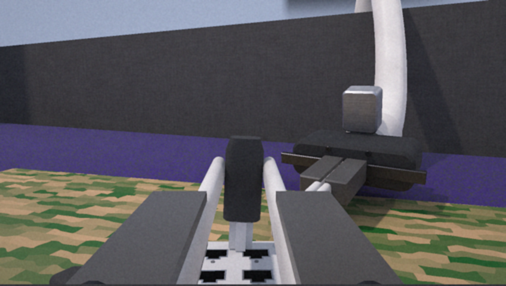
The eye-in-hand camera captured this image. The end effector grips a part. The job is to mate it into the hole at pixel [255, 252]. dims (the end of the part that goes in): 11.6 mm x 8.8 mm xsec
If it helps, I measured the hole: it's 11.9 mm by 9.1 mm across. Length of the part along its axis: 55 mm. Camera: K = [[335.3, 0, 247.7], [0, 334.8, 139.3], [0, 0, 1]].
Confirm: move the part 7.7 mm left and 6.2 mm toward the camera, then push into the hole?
No. That move goes the wrong way. Tilt the part's tail end 2.8° left, pivoting on its tip. Shift the part 7.7 mm right and 6.2 mm toward the camera. Then guide it straight in.
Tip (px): [240, 246]
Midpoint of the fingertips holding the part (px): [244, 168]
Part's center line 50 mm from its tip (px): [244, 148]
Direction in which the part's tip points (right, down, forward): [-0.05, 0.99, 0.16]
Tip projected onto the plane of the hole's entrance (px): [240, 247]
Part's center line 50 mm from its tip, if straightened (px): [239, 148]
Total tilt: 2.8°
